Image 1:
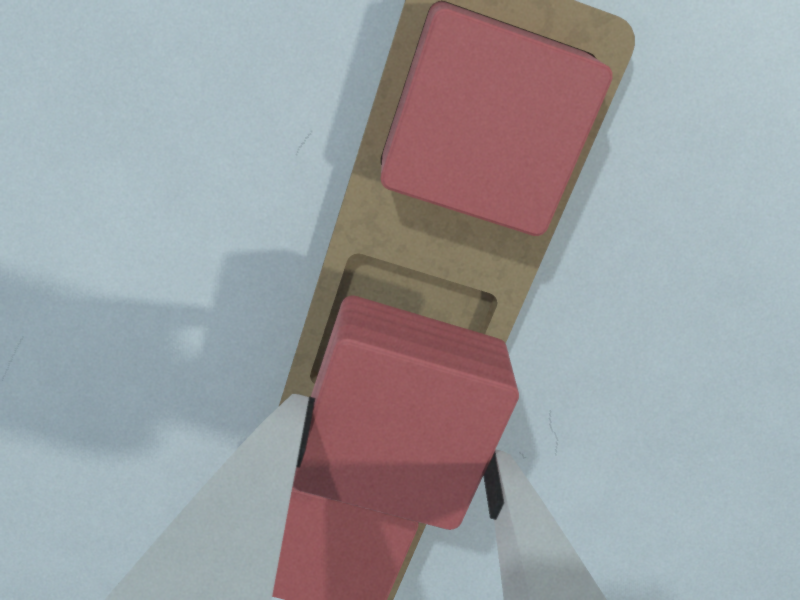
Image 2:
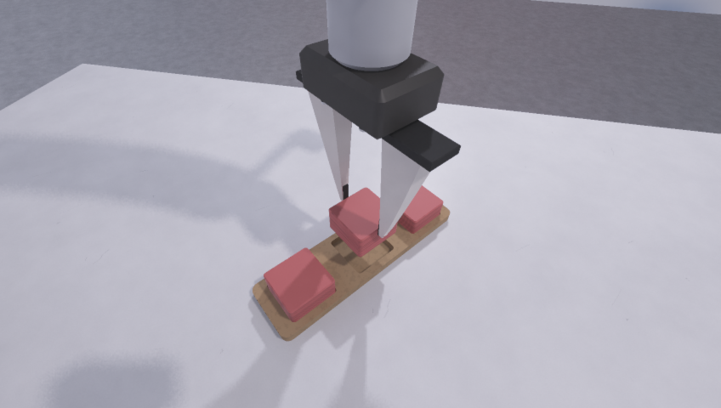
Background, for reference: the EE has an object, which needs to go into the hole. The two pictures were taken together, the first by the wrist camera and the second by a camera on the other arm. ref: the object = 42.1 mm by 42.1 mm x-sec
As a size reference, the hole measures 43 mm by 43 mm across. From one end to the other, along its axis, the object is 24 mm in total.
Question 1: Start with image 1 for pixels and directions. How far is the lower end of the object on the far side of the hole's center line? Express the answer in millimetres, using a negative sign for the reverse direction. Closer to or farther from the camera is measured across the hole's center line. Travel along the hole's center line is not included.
0.2
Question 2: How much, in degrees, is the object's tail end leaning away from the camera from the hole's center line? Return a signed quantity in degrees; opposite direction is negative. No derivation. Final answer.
0
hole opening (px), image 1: [401, 340]
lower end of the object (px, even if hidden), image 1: [401, 387]
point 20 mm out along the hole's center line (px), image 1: [401, 377]
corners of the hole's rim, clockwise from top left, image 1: [350, 250], [500, 296], [447, 422], [307, 382]
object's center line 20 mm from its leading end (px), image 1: [401, 432]
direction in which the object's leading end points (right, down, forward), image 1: [0.00, -0.42, 0.91]
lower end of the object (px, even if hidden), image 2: [362, 229]
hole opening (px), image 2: [362, 245]
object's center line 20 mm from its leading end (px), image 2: [363, 214]
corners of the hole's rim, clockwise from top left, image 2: [329, 242], [364, 219], [395, 247], [359, 274]
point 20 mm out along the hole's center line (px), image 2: [362, 232]
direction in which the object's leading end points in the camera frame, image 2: [-0.02, 0.66, 0.75]
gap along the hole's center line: 24.6 mm
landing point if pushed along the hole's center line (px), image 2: [362, 245]
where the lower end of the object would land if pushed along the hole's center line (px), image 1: [401, 341]
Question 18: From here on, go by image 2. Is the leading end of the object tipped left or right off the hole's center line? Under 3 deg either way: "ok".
ok
